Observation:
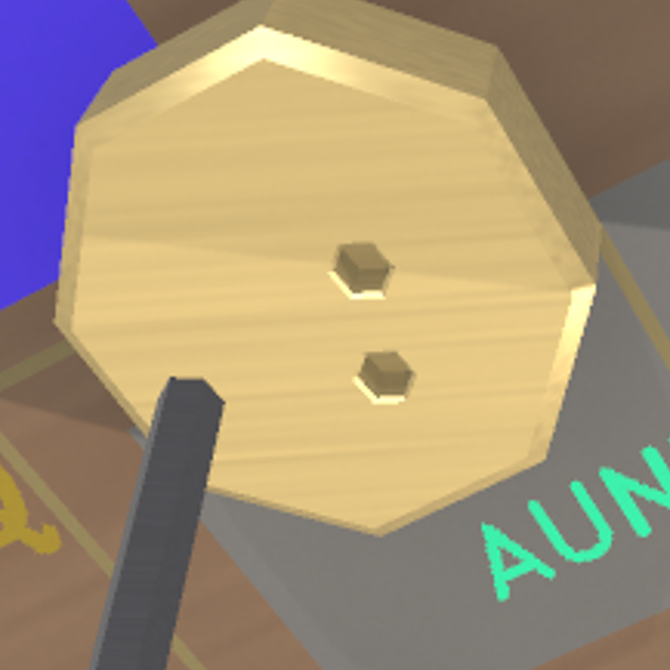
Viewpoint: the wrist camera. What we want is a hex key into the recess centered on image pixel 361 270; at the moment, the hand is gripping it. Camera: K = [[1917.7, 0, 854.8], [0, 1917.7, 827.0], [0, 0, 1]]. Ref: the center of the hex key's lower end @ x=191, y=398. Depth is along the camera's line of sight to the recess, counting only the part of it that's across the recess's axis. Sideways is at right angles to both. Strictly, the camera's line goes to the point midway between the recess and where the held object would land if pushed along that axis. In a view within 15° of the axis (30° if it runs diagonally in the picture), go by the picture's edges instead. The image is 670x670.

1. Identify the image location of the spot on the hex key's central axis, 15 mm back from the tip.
x=158, y=537
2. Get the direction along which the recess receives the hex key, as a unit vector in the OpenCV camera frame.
[-0.07, -0.64, 0.76]
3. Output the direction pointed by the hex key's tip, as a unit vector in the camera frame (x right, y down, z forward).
[-0.06, -0.78, 0.63]
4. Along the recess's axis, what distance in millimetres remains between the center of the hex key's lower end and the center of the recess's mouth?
42.7 mm
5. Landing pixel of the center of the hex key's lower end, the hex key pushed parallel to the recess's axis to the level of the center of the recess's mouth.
x=285, y=175
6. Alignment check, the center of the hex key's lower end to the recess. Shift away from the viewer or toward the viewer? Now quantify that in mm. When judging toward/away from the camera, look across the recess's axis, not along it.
5.7 mm away
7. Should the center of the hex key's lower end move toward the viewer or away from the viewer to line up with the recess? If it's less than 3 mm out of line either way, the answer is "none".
Away
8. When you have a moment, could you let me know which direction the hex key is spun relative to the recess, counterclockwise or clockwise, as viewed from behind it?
Clockwise
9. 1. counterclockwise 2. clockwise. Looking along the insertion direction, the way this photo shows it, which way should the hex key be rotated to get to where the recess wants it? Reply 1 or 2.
1
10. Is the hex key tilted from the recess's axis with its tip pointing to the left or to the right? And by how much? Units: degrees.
5 degrees left
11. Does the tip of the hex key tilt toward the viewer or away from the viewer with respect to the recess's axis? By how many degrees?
10 degrees toward
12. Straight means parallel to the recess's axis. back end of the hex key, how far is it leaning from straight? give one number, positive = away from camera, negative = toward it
+10°
